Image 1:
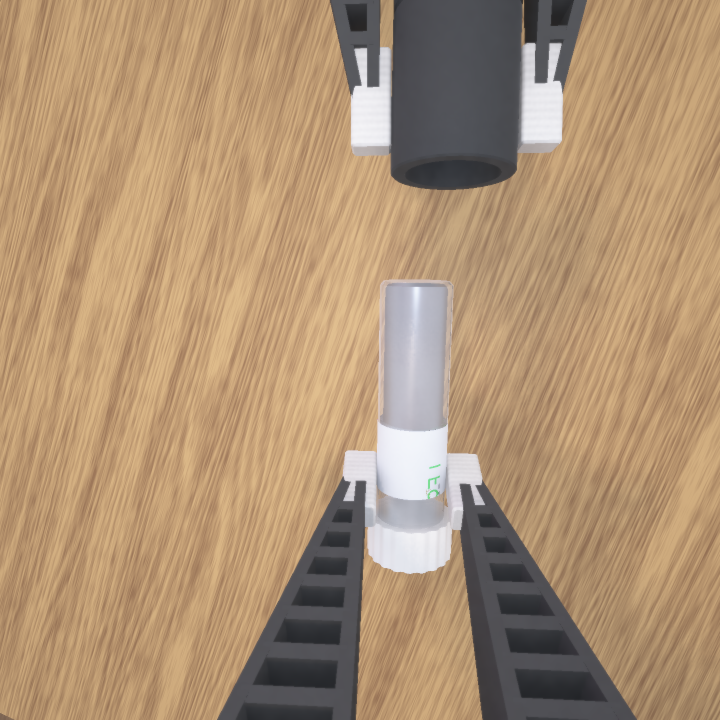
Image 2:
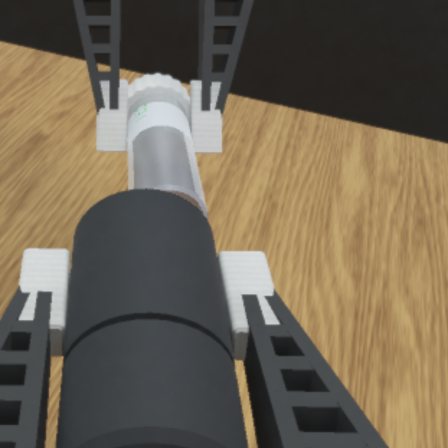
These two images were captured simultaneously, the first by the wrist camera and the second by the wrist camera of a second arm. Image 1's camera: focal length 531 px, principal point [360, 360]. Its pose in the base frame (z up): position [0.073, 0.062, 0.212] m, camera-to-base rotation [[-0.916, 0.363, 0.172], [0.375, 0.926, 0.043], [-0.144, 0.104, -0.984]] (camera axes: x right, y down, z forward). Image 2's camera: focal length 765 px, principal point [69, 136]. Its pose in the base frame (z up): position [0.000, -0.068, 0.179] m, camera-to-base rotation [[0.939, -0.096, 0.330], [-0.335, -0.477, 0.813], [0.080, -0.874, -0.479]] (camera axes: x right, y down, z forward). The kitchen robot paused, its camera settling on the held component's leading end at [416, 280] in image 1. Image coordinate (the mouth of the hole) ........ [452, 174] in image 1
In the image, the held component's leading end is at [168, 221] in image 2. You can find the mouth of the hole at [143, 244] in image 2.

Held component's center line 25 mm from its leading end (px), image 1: [413, 381]
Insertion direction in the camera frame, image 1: [0.02, -1.00, -0.07]
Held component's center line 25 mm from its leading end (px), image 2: [162, 172]
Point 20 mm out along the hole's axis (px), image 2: [140, 186]
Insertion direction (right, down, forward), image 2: [-0.06, 0.51, -0.86]
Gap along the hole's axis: 22.2 mm
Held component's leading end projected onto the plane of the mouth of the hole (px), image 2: [174, 288]
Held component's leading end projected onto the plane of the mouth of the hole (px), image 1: [418, 187]

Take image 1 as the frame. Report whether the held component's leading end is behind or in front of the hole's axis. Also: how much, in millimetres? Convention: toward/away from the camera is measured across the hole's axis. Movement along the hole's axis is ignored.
10.4 mm behind

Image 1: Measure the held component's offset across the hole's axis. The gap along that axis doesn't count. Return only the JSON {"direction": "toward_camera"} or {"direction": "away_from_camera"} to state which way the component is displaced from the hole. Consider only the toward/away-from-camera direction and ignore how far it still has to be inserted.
{"direction": "away_from_camera"}

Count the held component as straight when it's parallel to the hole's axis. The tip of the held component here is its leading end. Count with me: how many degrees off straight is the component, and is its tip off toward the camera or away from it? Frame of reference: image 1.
7 degrees, toward the camera.

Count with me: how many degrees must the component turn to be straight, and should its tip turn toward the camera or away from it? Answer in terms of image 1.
7 degrees, away from the camera.

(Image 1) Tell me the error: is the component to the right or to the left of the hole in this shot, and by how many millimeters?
To the left, 7.5 millimeters

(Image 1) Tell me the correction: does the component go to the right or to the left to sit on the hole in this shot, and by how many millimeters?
To the right, 7.5 millimeters

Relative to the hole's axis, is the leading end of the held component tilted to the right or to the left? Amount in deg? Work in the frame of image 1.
1° right

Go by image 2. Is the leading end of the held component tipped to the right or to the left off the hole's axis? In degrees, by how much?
1° right

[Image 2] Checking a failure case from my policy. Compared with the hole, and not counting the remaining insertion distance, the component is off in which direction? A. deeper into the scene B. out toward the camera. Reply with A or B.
A

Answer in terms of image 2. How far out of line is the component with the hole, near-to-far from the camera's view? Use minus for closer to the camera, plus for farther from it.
+11.5 mm
